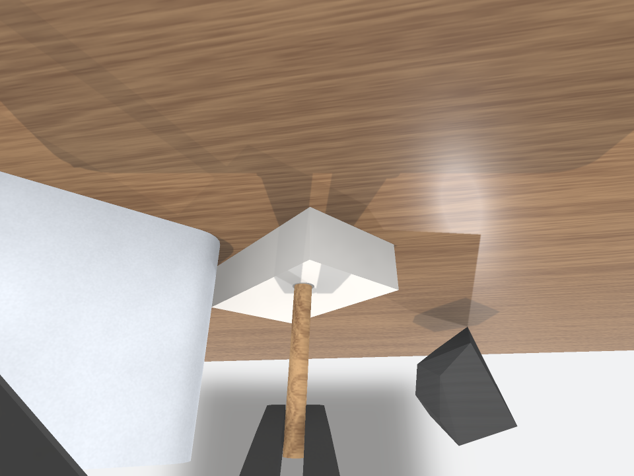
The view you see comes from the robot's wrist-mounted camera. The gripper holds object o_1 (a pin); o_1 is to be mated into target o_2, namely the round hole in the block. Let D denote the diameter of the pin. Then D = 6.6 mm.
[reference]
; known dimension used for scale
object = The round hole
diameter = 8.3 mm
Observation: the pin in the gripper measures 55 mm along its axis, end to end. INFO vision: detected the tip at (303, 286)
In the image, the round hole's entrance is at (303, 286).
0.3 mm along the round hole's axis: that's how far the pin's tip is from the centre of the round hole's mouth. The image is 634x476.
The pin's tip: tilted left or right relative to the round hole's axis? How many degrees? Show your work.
Tip at (303, 286)
50 mm back along its center line: (294, 439)
If it were straight, that would be at (300, 439)
The difference has a component of 6.1 px left
At about 3.2 px/mm, that's 6.1 / 3.2 = 1.9 mm
Its rear end leans asin(1.9 / 50) = 2° that way, so its tip points right
So: Right, 2°

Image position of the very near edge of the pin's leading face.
(303, 283)

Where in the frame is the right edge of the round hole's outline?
(314, 286)

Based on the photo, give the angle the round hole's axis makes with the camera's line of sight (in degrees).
70°

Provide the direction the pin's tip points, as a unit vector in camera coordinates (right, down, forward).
[0.04, -0.90, 0.43]

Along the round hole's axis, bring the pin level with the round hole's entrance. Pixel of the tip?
(303, 285)
